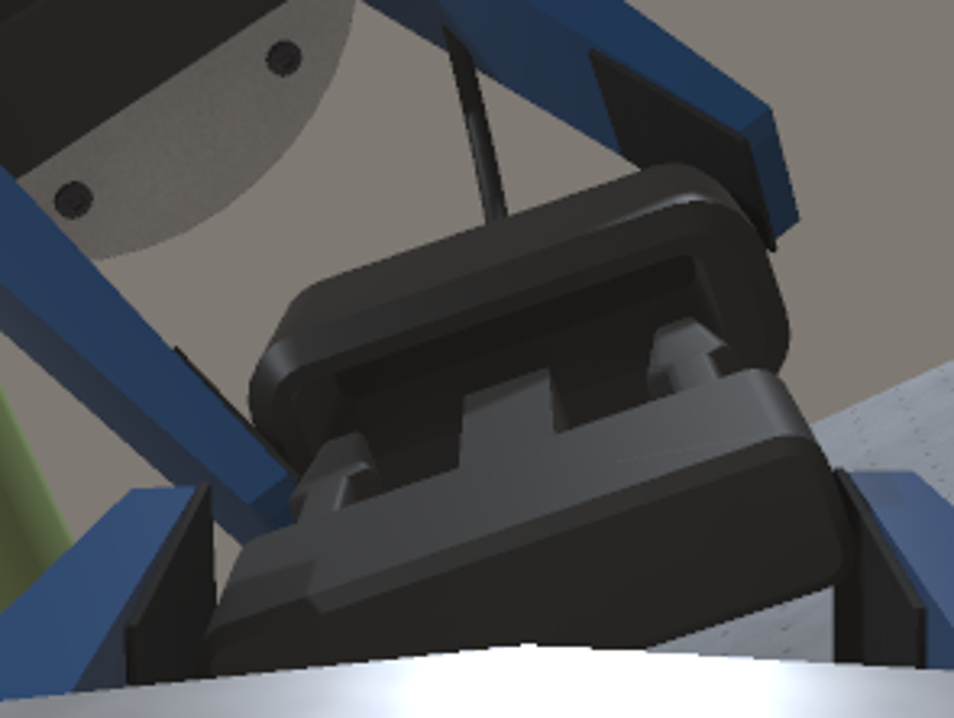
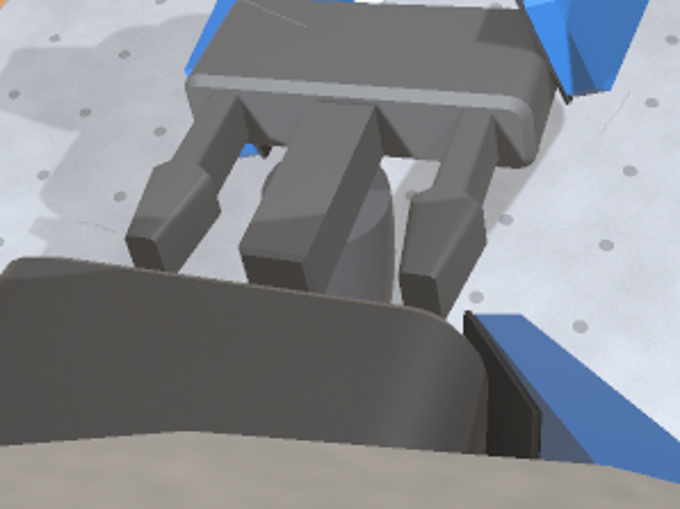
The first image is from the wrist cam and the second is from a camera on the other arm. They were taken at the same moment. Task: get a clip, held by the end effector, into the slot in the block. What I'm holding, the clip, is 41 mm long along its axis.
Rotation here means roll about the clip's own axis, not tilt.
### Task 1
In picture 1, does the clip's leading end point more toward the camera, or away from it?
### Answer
away
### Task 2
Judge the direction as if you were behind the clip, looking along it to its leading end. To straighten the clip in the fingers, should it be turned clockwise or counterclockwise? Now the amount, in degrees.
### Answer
clockwise, 18.1 deg
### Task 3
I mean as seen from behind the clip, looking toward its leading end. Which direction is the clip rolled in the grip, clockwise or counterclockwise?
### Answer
counterclockwise
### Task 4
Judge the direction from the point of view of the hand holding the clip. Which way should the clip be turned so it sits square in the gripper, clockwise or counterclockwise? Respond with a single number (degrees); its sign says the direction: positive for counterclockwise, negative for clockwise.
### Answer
-18.1
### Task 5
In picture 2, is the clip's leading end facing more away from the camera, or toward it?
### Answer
toward
